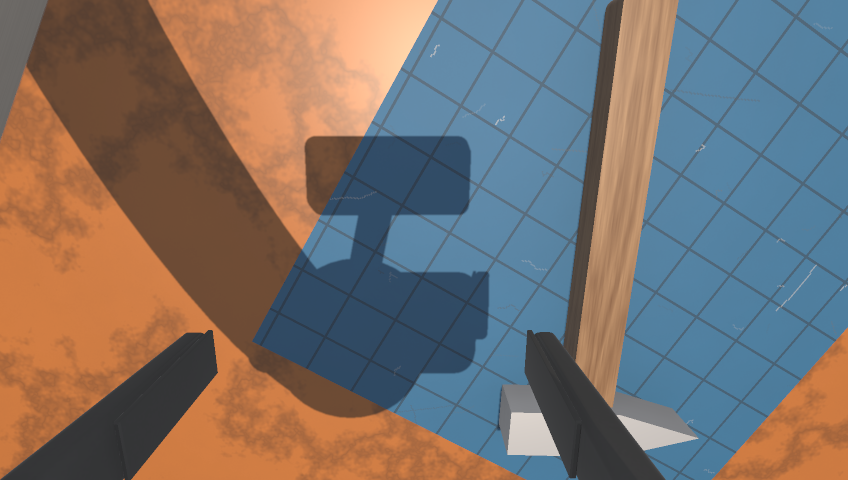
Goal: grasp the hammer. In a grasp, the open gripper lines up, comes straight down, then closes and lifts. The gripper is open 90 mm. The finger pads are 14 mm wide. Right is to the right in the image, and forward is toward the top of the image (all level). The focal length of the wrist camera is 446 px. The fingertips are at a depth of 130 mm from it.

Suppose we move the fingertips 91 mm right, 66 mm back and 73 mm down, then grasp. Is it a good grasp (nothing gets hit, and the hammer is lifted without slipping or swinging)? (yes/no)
no

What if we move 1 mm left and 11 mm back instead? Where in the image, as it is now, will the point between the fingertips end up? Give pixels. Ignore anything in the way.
(369, 384)

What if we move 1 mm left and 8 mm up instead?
(366, 366)

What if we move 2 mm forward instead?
(371, 344)
